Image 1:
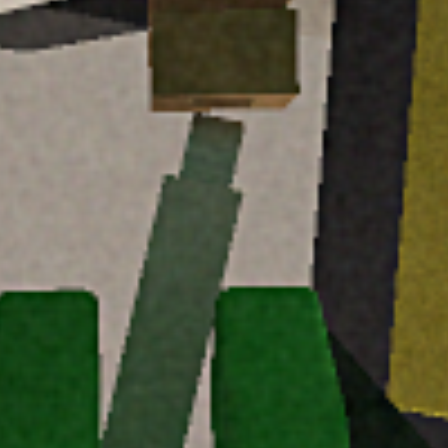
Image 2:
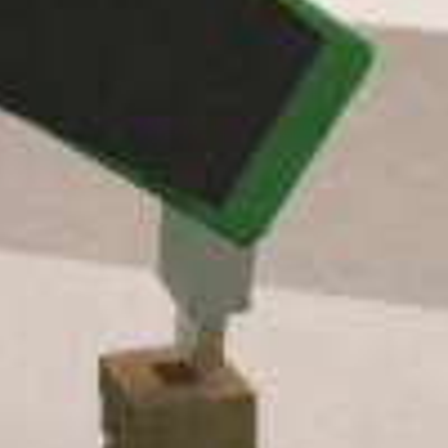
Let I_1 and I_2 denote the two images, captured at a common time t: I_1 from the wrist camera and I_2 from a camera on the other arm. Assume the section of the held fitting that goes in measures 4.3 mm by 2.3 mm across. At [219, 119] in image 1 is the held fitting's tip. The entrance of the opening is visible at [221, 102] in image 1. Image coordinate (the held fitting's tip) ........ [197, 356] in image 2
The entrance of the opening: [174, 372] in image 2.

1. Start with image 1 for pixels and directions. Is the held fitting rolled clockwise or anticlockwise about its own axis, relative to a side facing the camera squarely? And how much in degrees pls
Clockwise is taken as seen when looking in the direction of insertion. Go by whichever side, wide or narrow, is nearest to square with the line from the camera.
Hard to tell from this view: probably between 10 deg clockwise and 30 deg anticlockwise. I'd look again from closer, or from another side.
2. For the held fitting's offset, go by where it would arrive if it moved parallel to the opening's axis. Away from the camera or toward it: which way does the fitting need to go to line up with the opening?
toward
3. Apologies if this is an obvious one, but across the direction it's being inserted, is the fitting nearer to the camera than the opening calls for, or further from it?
further
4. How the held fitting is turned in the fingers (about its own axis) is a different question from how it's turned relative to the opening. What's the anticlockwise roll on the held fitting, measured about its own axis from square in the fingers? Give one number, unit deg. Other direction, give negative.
+4
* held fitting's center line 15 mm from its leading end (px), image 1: [178, 296]
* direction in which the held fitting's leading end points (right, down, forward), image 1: [0.23, -0.97, 0.06]
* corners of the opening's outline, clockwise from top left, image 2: [147, 363], [183, 359], [202, 381], [164, 386]
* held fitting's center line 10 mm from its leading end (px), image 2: [206, 243]
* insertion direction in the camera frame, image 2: [0.03, 0.92, 0.39]
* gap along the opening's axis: 1.1 mm
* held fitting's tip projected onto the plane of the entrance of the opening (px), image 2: [198, 369]
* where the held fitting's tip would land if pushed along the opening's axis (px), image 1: [219, 106]
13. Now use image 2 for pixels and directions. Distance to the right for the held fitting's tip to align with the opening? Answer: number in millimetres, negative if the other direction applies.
-1.8
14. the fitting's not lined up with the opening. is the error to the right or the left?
to the right
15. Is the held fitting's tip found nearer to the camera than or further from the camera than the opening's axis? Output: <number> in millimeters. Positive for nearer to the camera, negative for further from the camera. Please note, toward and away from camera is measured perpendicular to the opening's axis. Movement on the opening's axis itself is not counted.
-0.5
